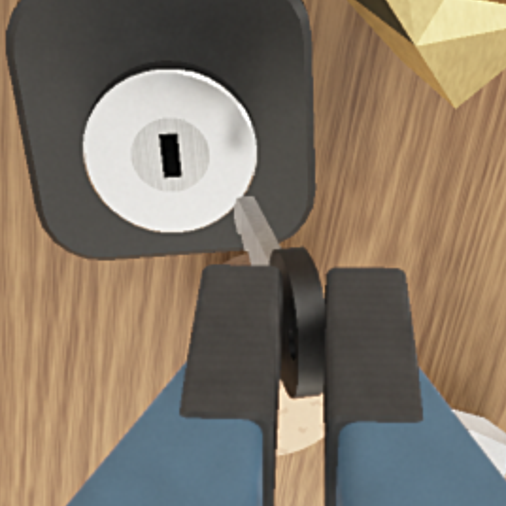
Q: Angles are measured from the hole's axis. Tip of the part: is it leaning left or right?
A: Left.
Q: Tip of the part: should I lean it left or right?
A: Right.
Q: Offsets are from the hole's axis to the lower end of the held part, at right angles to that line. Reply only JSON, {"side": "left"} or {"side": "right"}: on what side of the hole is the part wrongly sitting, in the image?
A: {"side": "right"}
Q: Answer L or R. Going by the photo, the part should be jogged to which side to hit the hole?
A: L
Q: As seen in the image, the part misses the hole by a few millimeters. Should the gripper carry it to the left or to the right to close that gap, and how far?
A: To the left, 11 mm
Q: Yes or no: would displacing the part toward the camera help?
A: Yes
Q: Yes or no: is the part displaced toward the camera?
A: No
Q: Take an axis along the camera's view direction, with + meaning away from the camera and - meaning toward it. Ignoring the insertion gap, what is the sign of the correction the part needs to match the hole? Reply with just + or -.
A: -
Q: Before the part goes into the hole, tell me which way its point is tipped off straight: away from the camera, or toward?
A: Away
